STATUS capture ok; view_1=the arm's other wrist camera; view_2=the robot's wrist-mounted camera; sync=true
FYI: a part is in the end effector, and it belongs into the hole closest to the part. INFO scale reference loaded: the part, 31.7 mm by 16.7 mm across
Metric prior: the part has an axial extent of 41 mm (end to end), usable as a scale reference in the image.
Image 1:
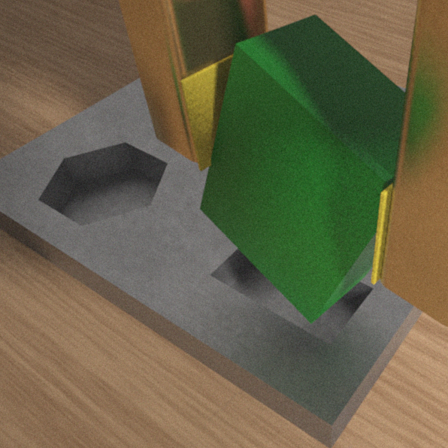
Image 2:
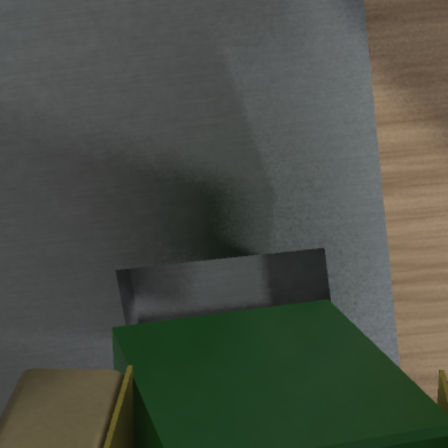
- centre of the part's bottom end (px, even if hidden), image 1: (282, 245)
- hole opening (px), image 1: (290, 281)
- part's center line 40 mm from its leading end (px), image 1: (352, 97)
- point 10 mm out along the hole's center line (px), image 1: (288, 251)
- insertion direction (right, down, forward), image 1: [0.00, 0.67, 0.74]
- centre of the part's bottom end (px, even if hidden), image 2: (223, 365)
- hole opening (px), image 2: (227, 309)
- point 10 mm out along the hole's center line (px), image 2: (223, 341)
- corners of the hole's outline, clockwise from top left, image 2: (115, 270), (324, 247), (336, 348), (134, 369)
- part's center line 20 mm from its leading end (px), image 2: (265, 429)
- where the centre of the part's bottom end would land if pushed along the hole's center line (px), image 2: (228, 320)
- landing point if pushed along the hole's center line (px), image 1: (285, 287)

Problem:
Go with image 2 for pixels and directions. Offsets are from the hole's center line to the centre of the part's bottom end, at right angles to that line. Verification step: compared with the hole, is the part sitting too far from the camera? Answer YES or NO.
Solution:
YES

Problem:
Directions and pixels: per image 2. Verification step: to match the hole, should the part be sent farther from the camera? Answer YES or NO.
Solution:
NO

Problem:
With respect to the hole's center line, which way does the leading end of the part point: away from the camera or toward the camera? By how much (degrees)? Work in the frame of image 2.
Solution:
away, 8°

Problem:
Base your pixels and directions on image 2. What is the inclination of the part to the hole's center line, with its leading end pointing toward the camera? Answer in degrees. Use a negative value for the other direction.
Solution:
-8

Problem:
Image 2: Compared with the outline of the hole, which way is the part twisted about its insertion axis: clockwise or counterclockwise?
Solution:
It's twisted clockwise.

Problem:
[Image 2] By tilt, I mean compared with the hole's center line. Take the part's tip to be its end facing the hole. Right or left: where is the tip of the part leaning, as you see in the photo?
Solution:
left

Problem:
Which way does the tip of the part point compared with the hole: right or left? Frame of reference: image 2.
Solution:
Left
